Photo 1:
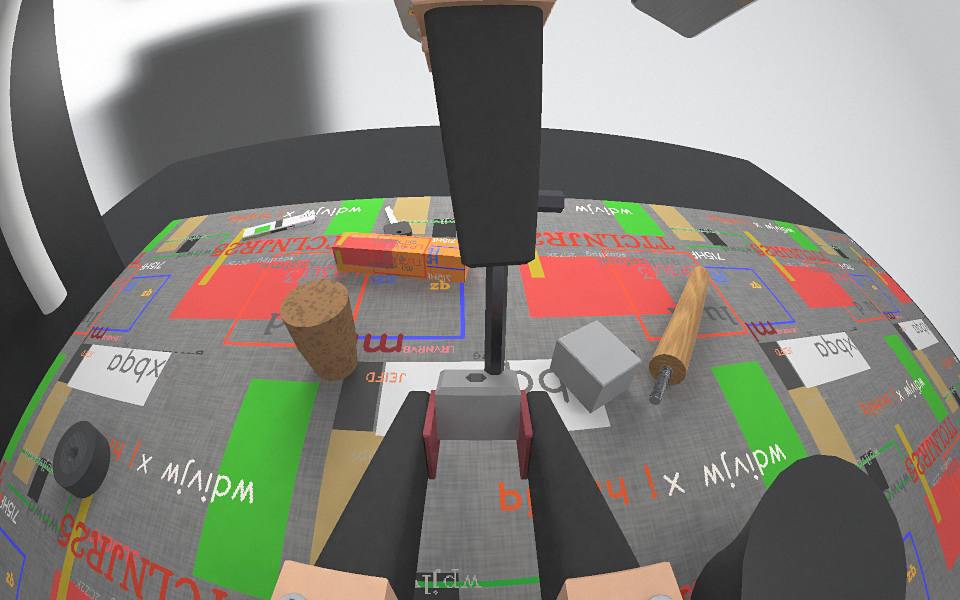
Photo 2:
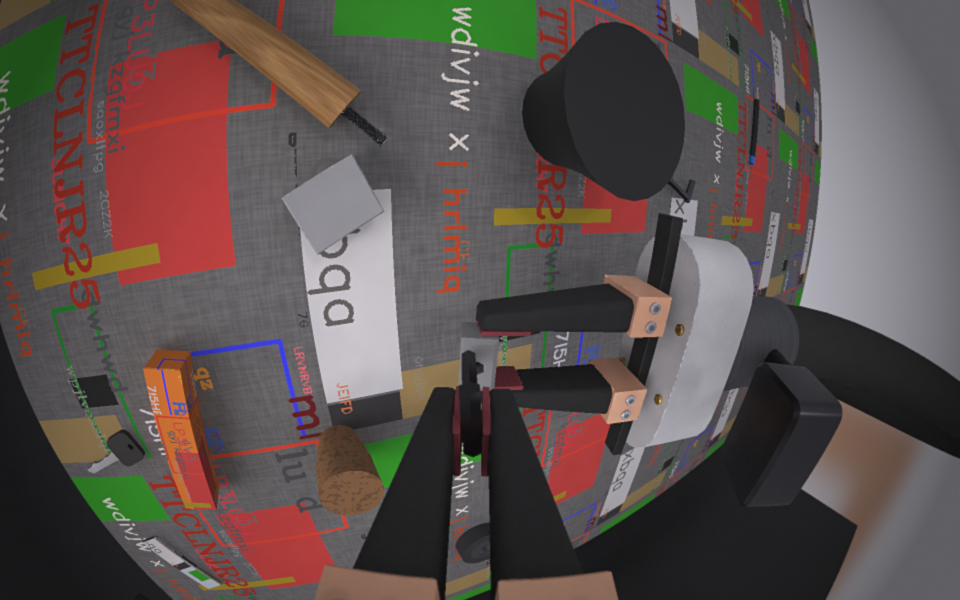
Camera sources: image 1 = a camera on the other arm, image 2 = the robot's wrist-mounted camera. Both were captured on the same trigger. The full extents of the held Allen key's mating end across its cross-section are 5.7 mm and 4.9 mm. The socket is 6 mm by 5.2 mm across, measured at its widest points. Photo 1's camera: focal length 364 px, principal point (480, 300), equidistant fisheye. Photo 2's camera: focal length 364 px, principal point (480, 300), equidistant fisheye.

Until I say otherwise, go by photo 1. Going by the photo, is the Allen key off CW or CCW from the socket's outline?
It's off 6° CCW.

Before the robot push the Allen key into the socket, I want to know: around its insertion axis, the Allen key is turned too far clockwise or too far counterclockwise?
Too far counterclockwise

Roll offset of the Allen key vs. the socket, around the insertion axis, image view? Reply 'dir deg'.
ccw 6

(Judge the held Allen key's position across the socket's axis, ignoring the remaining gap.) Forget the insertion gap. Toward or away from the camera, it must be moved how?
Toward the camera

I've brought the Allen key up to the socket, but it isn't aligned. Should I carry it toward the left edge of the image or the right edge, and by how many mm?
The left edge, 5.0 mm

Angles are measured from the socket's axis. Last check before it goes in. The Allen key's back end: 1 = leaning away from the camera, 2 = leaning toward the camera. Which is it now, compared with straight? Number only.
2
